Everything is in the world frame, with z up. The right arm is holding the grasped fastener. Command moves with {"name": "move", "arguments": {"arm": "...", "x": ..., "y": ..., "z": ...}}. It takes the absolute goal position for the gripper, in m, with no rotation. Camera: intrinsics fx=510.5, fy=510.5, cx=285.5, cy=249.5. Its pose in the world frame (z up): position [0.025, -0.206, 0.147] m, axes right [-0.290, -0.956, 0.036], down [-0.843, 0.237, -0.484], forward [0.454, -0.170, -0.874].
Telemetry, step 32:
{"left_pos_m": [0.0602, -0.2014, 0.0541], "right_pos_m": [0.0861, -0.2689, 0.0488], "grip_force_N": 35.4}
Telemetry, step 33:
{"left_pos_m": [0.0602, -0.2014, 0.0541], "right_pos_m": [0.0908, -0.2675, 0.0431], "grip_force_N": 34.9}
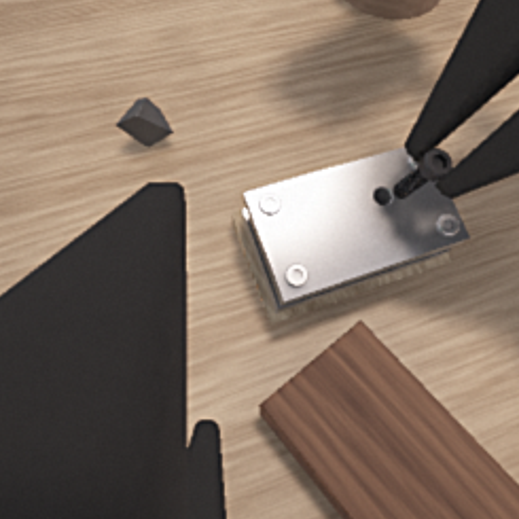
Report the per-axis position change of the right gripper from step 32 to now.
[0.0047, 0.0014, -0.0057]
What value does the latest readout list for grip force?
34.9 N
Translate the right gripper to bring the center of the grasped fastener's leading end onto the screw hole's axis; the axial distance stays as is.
{"name": "move", "arguments": {"arm": "right", "x": 0.0908, "y": -0.2620, "z": 0.0432}}
